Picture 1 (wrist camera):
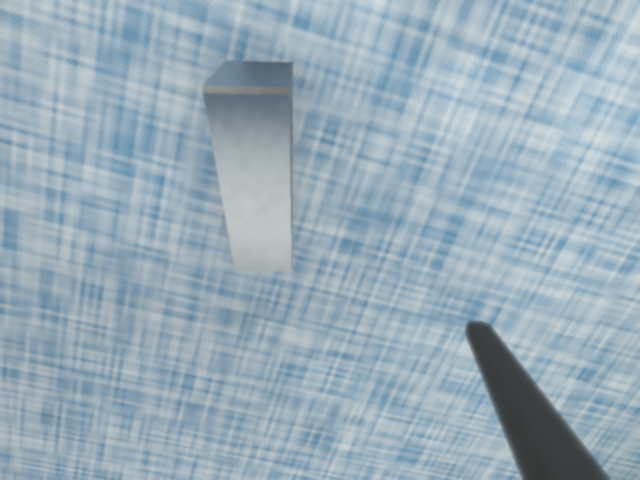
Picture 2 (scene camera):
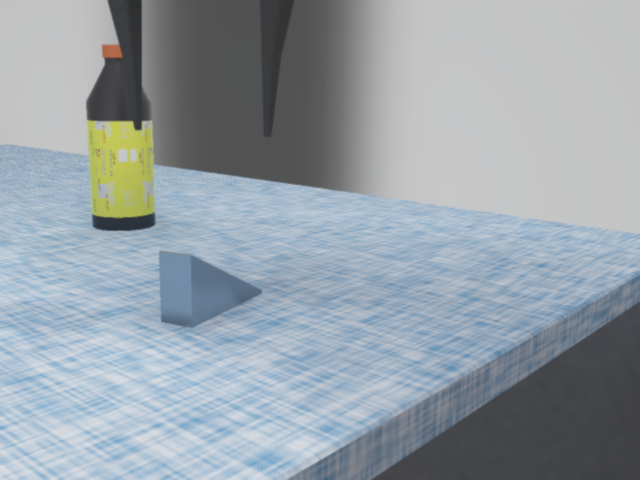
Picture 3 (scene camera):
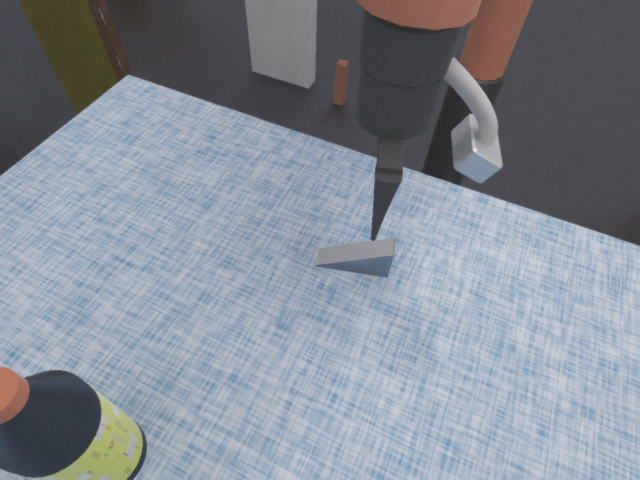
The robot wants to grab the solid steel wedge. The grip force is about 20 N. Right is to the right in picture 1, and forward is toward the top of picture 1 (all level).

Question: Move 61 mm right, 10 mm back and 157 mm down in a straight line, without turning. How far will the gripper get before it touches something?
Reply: About 100 mm
